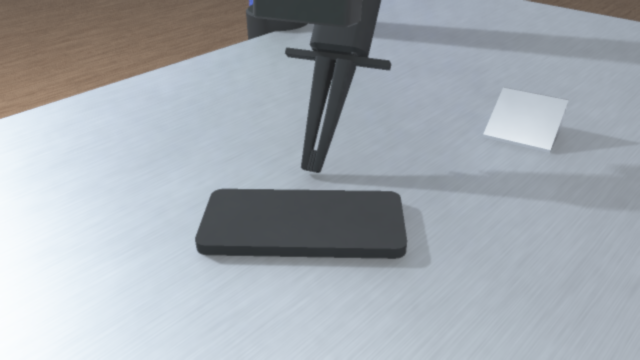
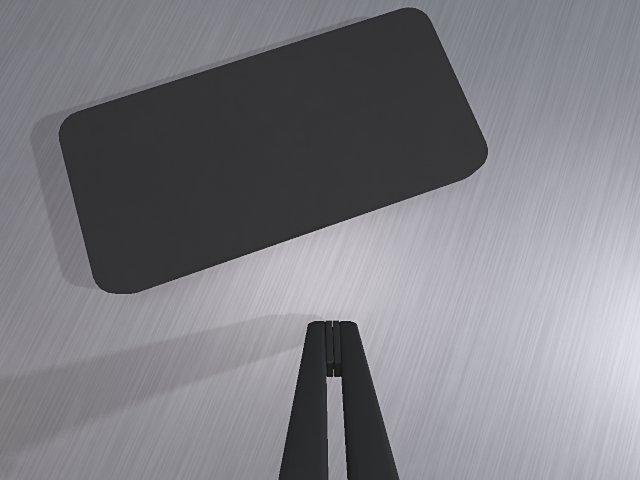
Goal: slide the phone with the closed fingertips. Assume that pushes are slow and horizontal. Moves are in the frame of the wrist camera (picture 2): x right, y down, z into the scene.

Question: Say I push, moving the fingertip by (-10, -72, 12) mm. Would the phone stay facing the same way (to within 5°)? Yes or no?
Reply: No

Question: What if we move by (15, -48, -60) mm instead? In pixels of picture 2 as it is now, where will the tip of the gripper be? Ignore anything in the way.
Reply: (434, 125)
